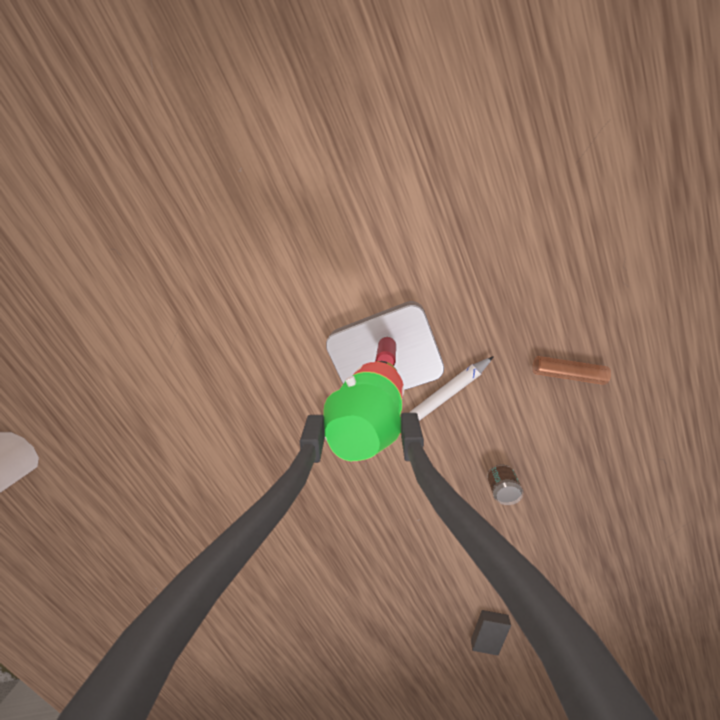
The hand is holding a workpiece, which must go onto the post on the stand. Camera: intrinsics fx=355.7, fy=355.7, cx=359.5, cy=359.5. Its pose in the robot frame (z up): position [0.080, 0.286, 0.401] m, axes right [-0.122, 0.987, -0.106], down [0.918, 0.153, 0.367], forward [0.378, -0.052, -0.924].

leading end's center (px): (382, 375)
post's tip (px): (385, 361)
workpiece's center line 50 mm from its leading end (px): (356, 429)
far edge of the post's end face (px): (384, 369)
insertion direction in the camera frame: [0.11, -0.37, 0.92]
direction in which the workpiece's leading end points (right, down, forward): [0.25, -0.36, 0.90]
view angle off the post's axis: 22°
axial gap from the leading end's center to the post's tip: 28.2 mm
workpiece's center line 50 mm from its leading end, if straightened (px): (376, 430)
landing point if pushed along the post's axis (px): (385, 355)

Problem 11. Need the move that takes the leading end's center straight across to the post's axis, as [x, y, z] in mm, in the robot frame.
[3.9, 0.8, 0.0]

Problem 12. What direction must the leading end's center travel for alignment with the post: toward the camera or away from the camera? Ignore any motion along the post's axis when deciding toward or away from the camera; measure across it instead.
away

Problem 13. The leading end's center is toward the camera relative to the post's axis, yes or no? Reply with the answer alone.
yes

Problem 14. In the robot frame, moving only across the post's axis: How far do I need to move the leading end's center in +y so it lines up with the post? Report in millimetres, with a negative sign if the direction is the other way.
0.8

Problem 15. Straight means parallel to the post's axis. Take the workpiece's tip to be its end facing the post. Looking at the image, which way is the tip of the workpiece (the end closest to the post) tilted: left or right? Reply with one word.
right

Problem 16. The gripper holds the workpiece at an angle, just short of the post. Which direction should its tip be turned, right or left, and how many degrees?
Left, 8 degrees

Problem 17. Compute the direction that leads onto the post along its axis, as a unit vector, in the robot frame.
[0.00, 0.00, -1.00]

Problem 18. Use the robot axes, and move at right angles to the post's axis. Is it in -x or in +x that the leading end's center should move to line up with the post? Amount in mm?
+x, 3.9 mm
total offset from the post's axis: 4.0 mm
